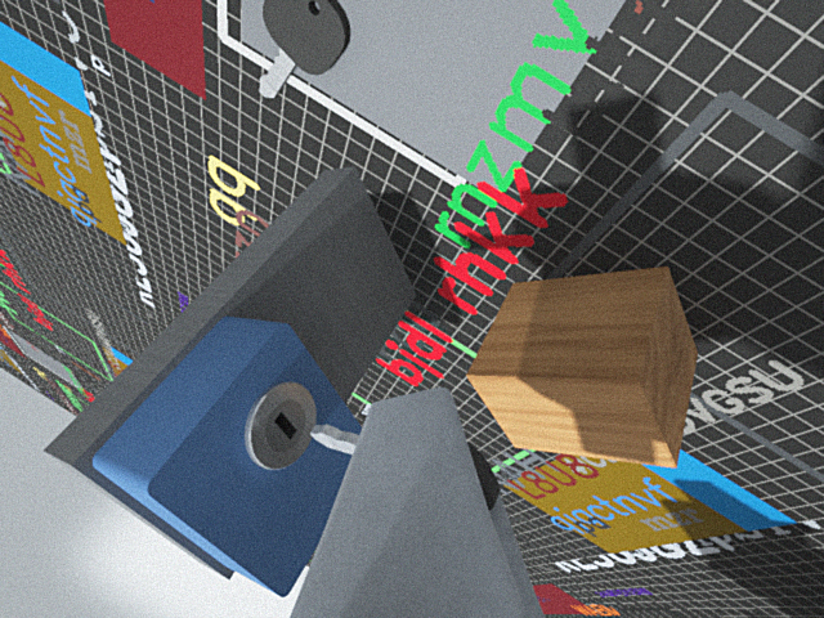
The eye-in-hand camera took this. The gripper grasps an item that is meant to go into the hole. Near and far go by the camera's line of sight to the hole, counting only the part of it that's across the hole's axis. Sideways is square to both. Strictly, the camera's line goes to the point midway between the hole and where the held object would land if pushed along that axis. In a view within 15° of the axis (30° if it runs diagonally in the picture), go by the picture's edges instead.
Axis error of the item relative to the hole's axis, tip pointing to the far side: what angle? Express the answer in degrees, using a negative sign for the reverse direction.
0
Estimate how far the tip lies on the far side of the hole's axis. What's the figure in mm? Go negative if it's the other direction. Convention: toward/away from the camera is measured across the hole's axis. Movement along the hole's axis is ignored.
-1
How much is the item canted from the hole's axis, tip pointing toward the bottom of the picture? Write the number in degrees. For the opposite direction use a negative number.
0
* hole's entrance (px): (285, 425)
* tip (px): (314, 431)
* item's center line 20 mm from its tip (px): (375, 448)
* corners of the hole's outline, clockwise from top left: (281, 411), (297, 430), (290, 440), (273, 421)
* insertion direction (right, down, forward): [-0.82, -0.06, 0.57]
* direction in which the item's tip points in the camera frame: [-0.82, -0.06, 0.57]
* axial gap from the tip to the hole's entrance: 11 mm
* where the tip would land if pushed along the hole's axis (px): (284, 423)
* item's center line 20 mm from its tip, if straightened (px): (376, 449)
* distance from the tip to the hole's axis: 1 mm
